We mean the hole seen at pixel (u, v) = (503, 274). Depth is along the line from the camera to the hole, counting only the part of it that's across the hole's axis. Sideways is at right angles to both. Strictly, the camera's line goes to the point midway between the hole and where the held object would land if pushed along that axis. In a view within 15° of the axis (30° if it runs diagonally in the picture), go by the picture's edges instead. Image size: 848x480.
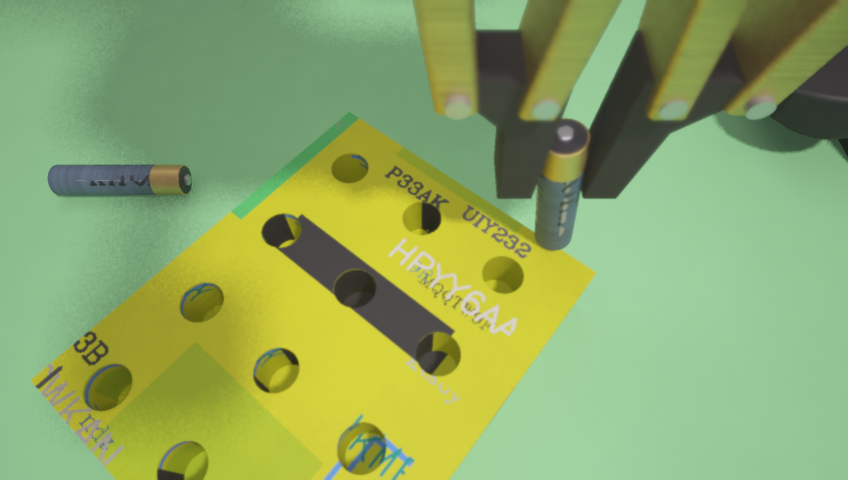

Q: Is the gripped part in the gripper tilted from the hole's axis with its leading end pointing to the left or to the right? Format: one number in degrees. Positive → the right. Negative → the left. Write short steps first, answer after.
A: Leading end at x=553, y=235
30 mm back along its center line: x=560, y=174
If it were straight, that would be at x=582, y=171
The difference has a component of 19.3 px to the left
At about 4.33 px/mm, that's 19.3 / 4.33 = 4.5 mm
Its rear end leans asin(4.5 / 30) = 9° that way, so its leading end points to the right
Final answer: 9
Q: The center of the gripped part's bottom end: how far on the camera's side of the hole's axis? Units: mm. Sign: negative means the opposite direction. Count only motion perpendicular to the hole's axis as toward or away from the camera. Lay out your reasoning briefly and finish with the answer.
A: Leading end at x=553, y=235, hole at x=503, y=274
Gap along the axis ≈ 1.0 mm
Pushed straight in, it lands at x=552, y=236
Its miss has a component of 53.2 px further from the camera
Scale that way ≈ 3.06 px/mm
Offset = 53.2 / 3.06 = 17.4 mm
Final answer: -17.4
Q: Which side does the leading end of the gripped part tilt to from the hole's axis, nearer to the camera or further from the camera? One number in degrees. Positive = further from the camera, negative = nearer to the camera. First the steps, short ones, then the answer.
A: If it were straight, the gripped part would be seen about 33° from end-on
It's seen about 29° from end-on
Its rear end leans 33 - 29 = 4° nearer to the camera, so its leading end points further from the camera
Final answer: 4
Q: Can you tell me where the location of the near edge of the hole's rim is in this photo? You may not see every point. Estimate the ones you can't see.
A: x=495, y=292
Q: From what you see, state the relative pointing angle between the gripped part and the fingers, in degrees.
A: 10
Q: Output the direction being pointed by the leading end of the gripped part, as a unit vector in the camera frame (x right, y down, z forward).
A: [0.16, 0.47, 0.87]
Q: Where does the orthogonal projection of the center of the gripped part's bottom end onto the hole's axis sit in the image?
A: x=503, y=273
